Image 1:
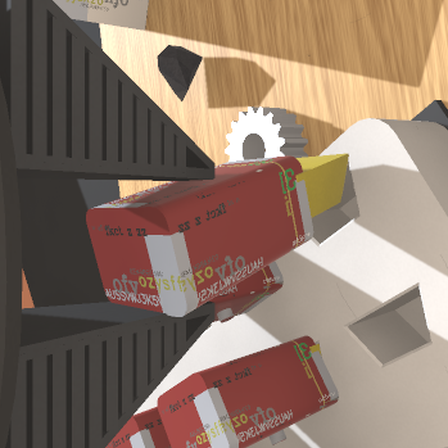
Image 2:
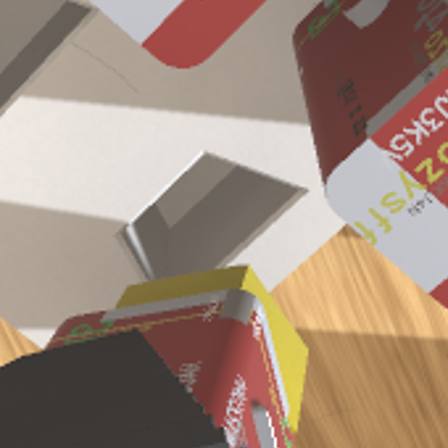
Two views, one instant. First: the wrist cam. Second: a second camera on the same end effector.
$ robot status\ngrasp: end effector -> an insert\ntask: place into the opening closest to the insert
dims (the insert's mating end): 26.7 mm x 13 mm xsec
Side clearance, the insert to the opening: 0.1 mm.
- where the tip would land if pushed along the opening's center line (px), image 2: (204, 289)
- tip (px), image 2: (204, 305)
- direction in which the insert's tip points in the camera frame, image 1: [0.65, -0.28, 0.71]
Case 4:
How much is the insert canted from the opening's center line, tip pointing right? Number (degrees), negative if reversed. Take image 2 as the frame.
9
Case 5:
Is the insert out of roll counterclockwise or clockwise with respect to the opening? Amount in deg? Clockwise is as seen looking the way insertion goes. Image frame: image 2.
32° clockwise
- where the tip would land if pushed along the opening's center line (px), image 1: (329, 175)
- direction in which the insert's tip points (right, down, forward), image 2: [0.20, -0.23, 0.95]
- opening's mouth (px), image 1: (326, 210)
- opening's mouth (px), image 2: (196, 226)
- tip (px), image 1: (320, 175)
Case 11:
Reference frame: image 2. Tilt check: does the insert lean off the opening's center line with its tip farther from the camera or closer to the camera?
farther
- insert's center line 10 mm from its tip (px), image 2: (193, 334)
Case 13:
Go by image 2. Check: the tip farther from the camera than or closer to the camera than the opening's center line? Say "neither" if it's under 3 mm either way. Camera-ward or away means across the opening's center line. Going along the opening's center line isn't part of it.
farther
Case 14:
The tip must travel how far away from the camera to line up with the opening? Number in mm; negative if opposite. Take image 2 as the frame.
-10.2
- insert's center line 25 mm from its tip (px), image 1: (266, 199)
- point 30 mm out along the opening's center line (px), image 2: (197, 352)
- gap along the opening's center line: 4.1 mm
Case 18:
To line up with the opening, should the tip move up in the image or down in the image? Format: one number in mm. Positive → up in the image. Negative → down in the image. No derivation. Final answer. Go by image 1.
-10.0
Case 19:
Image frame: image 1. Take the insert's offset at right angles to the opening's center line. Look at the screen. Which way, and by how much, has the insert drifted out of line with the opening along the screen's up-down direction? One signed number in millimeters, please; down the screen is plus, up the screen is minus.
-10.0 mm
